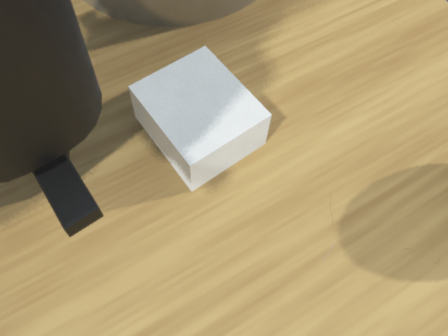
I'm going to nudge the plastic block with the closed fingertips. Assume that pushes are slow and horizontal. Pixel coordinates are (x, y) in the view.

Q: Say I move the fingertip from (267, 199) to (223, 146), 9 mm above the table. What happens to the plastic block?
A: It slides along with almost no turn.
